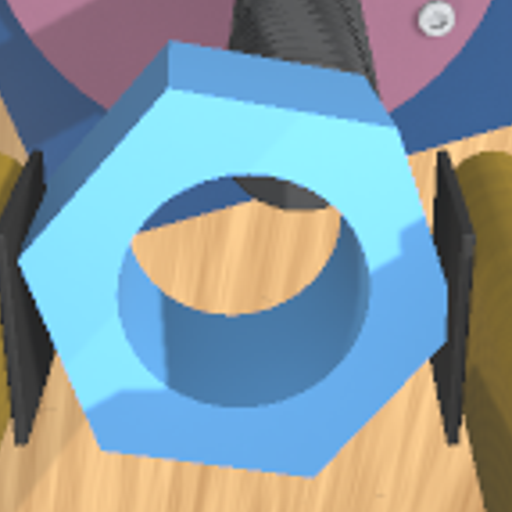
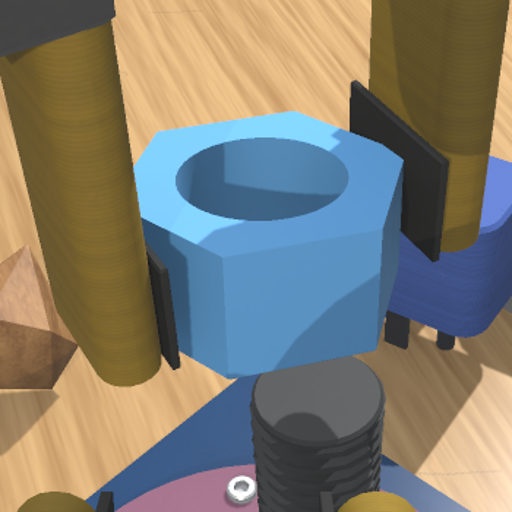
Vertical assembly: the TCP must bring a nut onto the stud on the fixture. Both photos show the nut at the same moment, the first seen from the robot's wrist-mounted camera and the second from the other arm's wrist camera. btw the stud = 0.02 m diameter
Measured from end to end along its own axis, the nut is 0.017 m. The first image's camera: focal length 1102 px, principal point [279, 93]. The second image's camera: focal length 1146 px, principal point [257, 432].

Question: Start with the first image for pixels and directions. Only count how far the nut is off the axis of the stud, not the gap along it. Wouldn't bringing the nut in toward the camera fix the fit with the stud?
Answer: No
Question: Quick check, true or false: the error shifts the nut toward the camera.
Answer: True
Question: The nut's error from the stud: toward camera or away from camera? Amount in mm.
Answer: Toward camera, 1.6 mm.
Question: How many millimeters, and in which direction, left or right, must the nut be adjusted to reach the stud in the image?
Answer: 6.8 mm, right
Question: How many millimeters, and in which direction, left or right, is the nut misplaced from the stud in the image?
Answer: 6.8 mm, left
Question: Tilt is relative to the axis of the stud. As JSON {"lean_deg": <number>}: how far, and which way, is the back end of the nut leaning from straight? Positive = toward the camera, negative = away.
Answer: {"lean_deg": 7}
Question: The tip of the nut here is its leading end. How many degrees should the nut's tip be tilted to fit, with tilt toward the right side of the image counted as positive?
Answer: 5°
